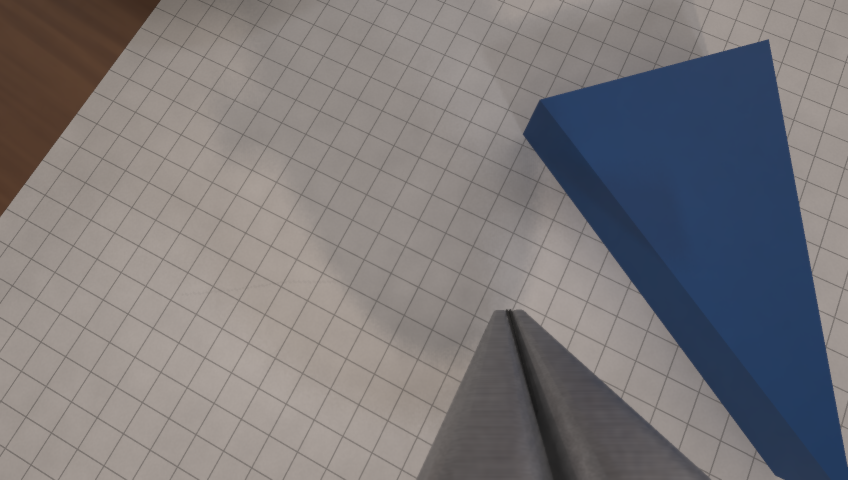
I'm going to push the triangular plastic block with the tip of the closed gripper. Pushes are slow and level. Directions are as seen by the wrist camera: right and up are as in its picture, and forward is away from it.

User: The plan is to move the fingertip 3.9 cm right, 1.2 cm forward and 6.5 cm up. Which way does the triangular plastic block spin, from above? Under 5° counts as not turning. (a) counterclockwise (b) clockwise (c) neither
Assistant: b

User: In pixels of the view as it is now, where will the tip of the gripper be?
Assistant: (621, 116)

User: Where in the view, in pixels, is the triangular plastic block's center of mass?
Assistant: (686, 205)

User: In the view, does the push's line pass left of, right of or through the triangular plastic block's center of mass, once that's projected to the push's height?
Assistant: Left of it

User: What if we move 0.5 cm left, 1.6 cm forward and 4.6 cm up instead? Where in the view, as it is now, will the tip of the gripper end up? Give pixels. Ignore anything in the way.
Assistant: (480, 176)
